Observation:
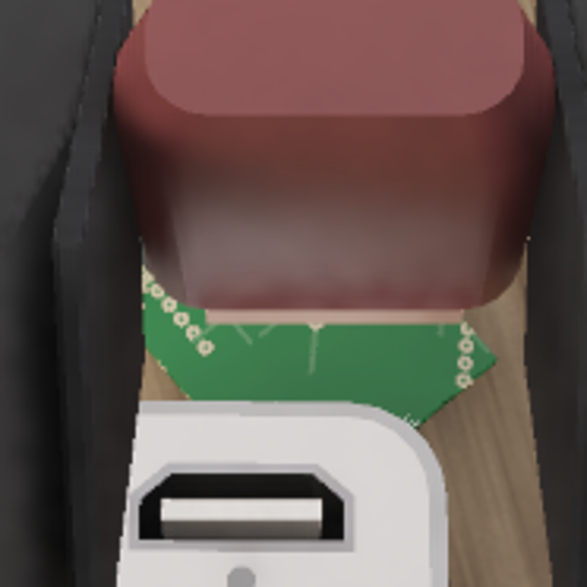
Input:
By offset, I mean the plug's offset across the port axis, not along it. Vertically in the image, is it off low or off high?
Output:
High
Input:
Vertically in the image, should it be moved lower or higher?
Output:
Lower
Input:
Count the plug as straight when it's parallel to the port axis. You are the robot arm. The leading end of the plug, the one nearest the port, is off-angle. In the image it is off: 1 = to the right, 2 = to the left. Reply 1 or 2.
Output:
1
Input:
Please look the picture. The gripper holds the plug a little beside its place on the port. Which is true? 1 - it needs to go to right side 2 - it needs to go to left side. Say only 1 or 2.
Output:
2
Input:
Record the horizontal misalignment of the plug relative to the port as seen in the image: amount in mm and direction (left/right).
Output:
5 mm right
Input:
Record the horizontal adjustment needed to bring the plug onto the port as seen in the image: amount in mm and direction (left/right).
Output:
5 mm left
